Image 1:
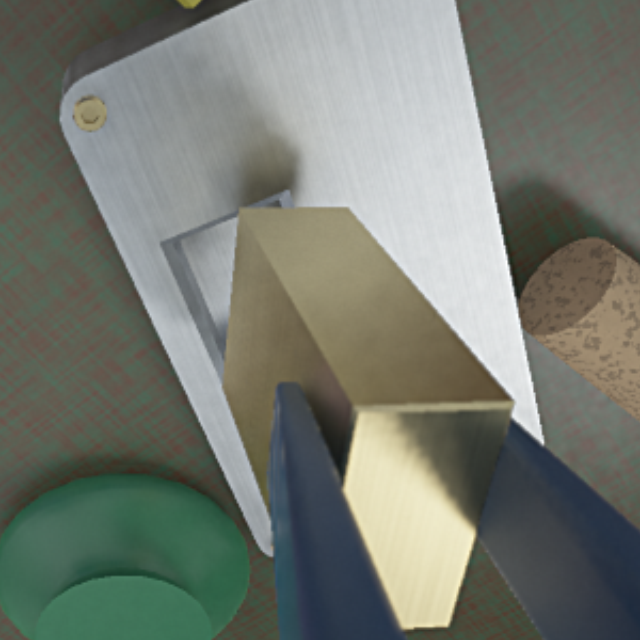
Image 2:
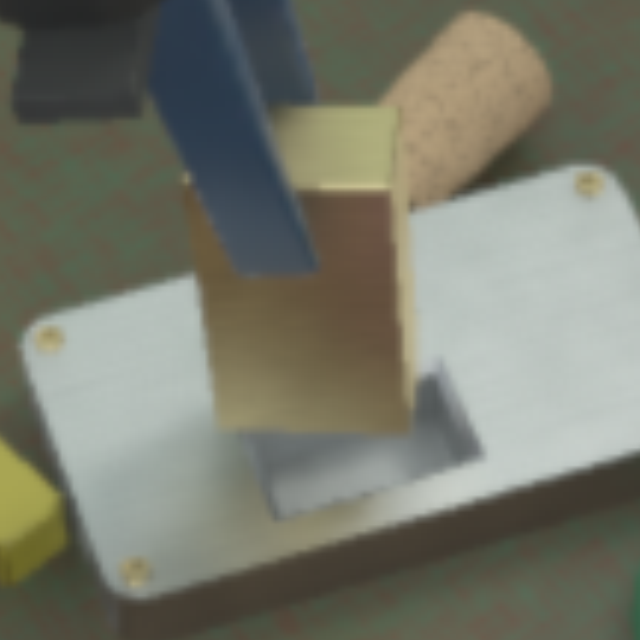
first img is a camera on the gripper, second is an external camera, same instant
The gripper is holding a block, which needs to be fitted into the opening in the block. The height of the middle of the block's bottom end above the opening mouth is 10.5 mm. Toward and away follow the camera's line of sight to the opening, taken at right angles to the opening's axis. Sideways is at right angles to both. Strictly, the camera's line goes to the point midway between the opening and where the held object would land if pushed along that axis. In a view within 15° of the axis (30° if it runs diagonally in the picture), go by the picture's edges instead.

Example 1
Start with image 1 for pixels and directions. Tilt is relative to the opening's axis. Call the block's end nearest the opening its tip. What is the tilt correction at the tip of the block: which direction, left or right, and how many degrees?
Right, 5.0°
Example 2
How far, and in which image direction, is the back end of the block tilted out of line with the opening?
5.0° to the right
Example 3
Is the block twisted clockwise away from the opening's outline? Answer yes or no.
Yes
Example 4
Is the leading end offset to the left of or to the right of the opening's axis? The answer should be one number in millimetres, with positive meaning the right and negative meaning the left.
4.2
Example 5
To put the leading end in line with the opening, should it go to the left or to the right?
Left
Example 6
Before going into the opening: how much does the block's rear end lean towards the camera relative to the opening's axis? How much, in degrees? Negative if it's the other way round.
1.4
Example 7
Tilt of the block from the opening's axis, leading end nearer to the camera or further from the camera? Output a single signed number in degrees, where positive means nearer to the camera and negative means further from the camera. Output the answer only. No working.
-1.4
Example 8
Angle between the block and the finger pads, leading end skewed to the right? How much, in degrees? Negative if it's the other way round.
-6.0
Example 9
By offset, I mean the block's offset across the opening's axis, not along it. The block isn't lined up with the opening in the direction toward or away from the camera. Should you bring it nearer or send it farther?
Farther
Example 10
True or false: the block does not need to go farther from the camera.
False
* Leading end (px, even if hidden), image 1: (280, 301)
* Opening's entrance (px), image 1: (258, 308)
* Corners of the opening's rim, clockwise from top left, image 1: (173, 247), (281, 203), (336, 363), (238, 399)
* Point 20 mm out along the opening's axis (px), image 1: (274, 364)
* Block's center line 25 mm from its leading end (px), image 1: (319, 369)
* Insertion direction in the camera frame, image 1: [-0.02, -0.60, 0.80]
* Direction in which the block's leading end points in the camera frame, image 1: [-0.09, -0.55, 0.83]
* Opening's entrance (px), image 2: (358, 437)
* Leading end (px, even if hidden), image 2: (319, 393)
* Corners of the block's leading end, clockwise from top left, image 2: (232, 353), (416, 359), (407, 435), (220, 428)
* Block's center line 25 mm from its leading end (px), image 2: (309, 301)
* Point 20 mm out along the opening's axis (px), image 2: (357, 373)
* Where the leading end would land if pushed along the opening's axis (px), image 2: (320, 427)
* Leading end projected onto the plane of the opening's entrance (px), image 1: (272, 274)
